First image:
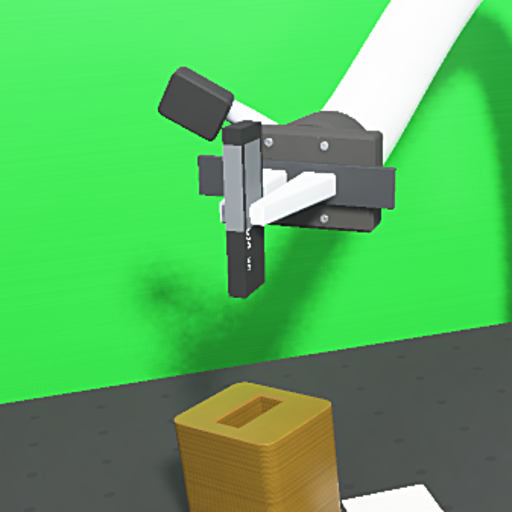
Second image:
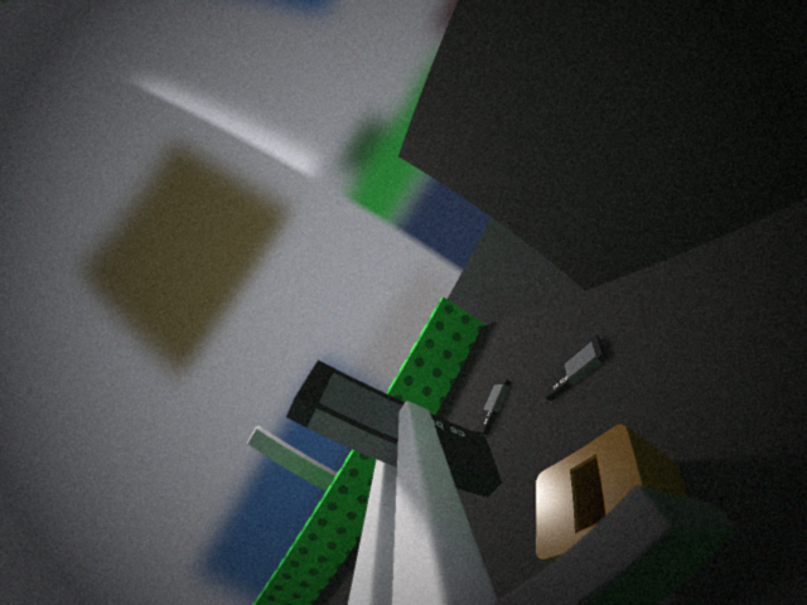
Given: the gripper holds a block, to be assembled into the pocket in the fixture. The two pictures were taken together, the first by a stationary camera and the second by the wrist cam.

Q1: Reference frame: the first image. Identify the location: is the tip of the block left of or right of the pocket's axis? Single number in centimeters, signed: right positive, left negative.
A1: 0.7

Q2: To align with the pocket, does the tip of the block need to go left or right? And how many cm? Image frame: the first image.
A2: Left, 0.7 cm

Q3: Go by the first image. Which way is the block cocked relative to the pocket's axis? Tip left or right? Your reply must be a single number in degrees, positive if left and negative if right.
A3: 5.1

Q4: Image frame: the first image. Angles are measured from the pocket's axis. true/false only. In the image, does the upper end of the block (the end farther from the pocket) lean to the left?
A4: false

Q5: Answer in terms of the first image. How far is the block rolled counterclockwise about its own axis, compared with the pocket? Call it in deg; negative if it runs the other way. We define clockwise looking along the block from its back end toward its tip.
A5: 21.1
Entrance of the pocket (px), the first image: (249, 409)
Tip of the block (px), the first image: (247, 289)
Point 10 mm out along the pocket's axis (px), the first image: (247, 393)
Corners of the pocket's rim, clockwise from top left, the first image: (214, 420), (259, 393), (283, 399), (238, 426)
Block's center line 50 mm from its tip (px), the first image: (244, 194)
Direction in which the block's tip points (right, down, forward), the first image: [-0.03, 0.90, 0.42]
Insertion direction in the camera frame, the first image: [0.05, 0.89, 0.45]
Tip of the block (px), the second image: (487, 465)
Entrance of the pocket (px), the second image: (587, 492)
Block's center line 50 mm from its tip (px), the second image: (383, 424)
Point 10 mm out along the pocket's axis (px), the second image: (576, 488)
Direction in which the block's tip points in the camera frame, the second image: [0.88, 0.46, 0.11]
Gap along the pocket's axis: 6.9 cm
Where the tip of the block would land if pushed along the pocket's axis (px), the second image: (580, 504)
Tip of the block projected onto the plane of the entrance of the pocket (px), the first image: (262, 408)

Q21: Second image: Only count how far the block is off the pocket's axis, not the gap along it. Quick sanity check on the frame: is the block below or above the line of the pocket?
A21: Below
